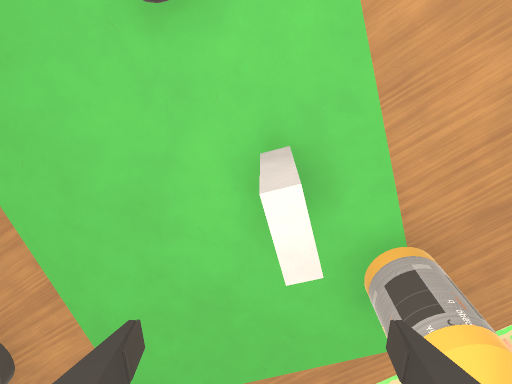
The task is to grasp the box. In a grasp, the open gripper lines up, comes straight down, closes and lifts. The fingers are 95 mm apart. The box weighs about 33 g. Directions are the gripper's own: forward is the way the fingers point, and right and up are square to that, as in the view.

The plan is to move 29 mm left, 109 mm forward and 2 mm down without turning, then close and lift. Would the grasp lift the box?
No.

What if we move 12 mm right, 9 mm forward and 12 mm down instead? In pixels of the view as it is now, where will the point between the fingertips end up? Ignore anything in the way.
[292, 339]

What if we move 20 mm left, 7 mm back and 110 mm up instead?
[180, 14]
